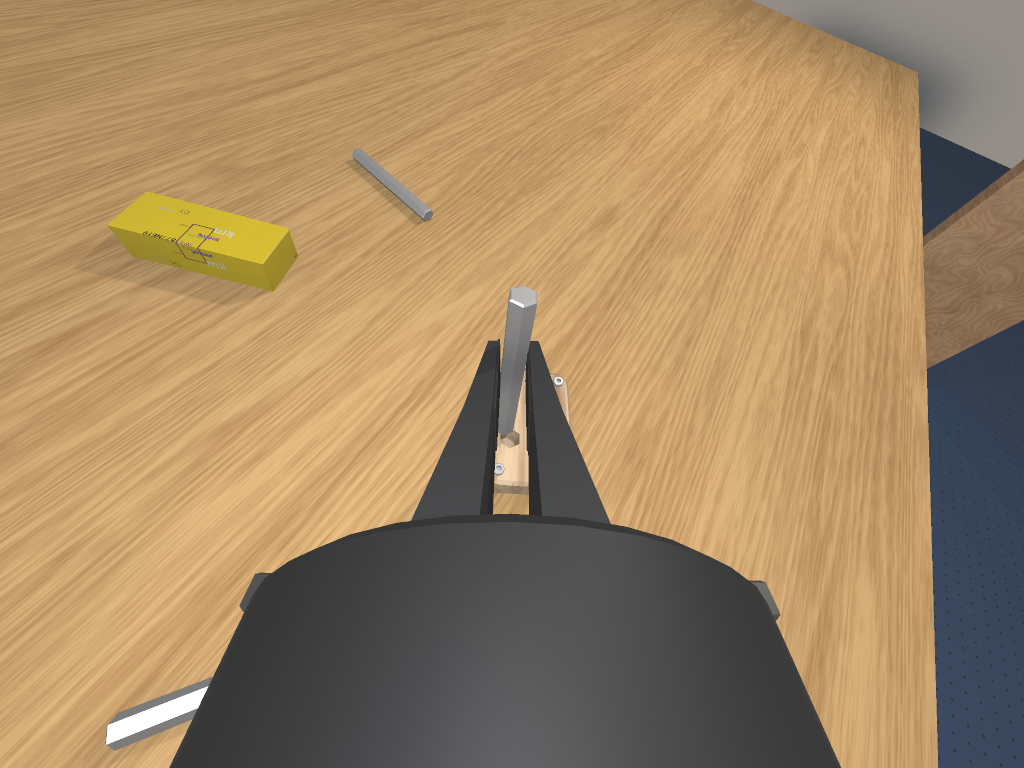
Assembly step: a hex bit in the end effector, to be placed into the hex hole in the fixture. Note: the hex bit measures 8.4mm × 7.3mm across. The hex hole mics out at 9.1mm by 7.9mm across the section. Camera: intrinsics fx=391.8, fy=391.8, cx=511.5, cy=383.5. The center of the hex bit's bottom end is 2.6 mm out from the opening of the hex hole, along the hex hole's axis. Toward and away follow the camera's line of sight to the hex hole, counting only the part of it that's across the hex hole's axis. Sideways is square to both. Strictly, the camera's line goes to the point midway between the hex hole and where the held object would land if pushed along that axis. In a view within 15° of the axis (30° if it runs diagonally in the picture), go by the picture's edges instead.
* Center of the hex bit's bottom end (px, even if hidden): [504, 427]
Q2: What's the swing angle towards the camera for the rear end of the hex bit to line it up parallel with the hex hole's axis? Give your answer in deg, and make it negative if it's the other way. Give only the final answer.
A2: 1.4
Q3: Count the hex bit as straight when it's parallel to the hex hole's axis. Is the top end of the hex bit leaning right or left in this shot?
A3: Left.
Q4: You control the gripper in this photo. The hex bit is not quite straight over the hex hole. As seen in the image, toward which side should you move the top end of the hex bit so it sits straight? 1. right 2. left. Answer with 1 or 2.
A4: 1
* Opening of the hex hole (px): [509, 438]
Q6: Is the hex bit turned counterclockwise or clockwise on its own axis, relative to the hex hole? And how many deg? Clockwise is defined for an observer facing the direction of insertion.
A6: 0.0°
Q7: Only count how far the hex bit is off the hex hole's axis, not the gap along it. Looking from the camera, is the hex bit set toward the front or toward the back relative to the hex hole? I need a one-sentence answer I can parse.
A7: It is set toward the back.
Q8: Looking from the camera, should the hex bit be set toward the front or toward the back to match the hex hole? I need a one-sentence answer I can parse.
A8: It should be set toward the front.
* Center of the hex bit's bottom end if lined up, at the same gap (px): [511, 435]
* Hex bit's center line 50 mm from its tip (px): [515, 348]
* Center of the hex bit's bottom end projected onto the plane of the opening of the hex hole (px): [503, 429]
